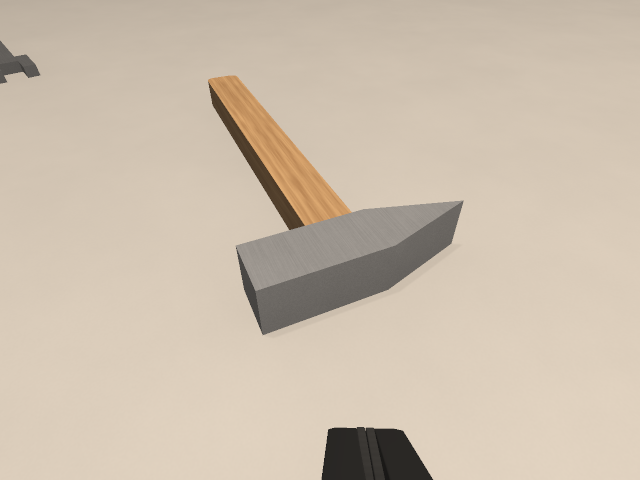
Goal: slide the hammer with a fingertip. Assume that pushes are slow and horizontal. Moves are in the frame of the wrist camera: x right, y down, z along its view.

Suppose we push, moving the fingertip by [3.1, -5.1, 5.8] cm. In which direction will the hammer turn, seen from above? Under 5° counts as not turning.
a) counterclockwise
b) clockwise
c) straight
a

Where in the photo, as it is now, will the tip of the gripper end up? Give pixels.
[425, 236]

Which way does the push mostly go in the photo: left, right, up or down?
up

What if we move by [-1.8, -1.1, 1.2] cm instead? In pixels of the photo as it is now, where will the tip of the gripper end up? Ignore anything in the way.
[297, 374]

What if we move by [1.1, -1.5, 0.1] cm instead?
[408, 372]
